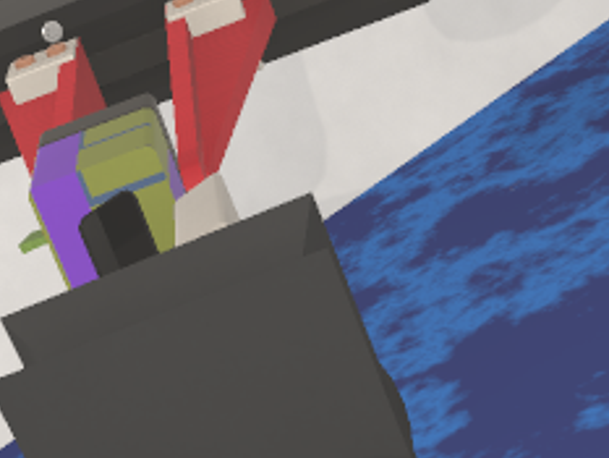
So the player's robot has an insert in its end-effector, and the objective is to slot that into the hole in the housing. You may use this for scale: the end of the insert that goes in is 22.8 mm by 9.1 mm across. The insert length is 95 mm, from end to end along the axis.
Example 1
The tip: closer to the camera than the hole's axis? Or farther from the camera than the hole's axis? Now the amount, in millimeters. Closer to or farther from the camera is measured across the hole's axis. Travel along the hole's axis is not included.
3.4 mm closer
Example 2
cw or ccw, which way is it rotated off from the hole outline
ccw
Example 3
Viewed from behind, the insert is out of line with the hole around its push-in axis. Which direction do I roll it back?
Clockwise
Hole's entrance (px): (129, 266)
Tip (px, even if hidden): (219, 242)
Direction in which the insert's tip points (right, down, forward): [-0.01, -0.46, 0.89]
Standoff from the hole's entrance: 0.1 mm
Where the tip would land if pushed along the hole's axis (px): (219, 242)
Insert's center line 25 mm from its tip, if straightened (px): (226, 300)
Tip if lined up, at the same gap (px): (129, 266)
